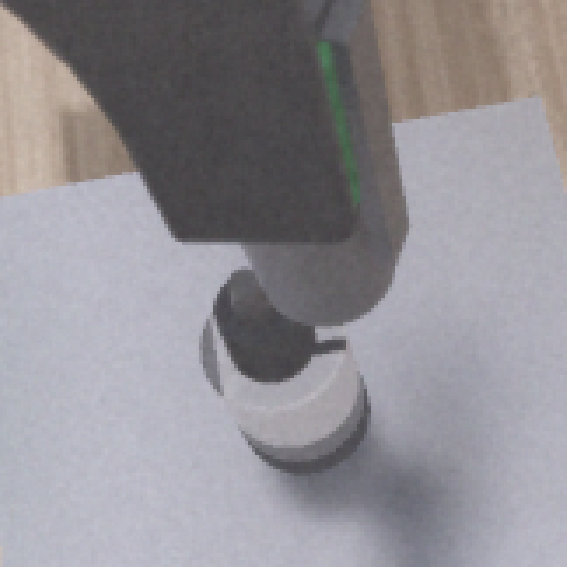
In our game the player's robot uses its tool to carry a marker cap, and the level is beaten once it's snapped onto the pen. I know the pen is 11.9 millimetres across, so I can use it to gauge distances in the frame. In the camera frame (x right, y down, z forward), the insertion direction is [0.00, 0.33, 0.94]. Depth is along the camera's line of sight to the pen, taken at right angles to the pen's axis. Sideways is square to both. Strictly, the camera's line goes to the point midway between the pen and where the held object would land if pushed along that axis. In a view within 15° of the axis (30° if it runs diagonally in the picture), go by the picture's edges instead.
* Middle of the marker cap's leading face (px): (327, 262)
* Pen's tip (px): (243, 281)
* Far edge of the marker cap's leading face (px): (303, 204)
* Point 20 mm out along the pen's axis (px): (205, 201)
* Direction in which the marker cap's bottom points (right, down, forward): [0.00, 0.28, 0.96]
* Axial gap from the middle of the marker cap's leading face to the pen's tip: 3 mm
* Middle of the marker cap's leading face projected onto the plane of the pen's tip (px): (330, 273)
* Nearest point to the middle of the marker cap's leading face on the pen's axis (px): (238, 270)
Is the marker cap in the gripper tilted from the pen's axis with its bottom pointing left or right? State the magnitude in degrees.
1° right
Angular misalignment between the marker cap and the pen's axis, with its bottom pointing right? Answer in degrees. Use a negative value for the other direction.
1
